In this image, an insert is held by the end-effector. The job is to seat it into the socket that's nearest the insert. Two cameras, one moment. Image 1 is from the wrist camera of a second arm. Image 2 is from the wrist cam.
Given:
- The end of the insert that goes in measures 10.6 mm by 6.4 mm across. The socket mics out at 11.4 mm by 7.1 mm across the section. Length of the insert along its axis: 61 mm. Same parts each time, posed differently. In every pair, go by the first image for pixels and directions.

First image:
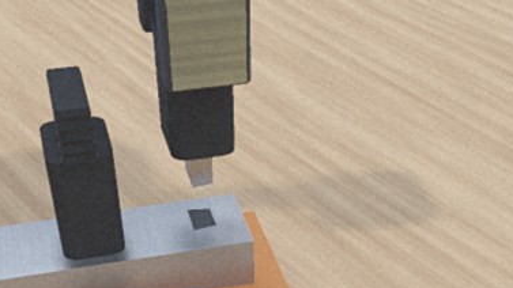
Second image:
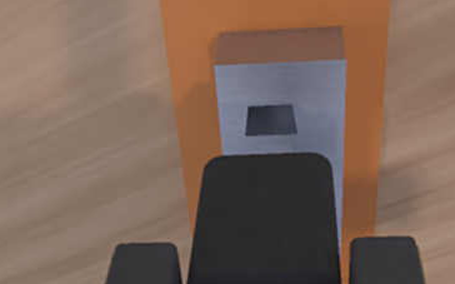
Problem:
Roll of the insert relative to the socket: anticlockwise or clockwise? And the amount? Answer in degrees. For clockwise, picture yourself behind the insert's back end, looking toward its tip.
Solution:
0.0 degrees
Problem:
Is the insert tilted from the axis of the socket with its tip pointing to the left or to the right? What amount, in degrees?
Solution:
0.0 degrees
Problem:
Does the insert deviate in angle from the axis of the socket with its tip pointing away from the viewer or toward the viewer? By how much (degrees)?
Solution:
0.0 degrees
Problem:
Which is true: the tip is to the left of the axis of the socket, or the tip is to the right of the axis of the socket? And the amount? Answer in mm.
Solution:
0.0 mm
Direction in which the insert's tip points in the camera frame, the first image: [-0.01, 0.71, 0.70]
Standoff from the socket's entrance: 14.6 mm

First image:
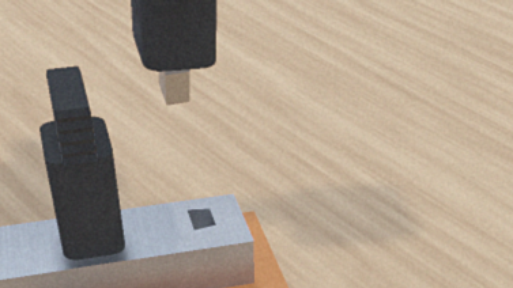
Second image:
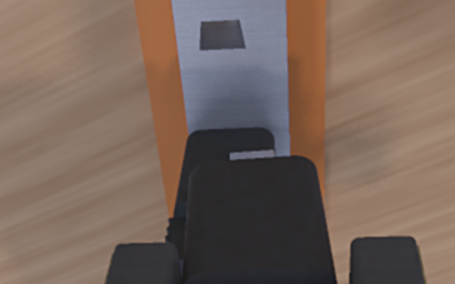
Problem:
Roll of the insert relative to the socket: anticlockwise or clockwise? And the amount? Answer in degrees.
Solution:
0.0 degrees
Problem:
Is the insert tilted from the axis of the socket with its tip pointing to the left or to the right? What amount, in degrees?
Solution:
Left, 2.8 degrees
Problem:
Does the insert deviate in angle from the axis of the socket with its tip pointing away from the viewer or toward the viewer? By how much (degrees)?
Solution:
Away, 3.2 degrees
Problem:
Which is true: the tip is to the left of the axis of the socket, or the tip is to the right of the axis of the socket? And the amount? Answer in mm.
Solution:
Left, 5.5 mm
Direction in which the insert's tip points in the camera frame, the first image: [-0.07, 0.68, 0.73]
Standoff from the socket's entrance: 46.3 mm
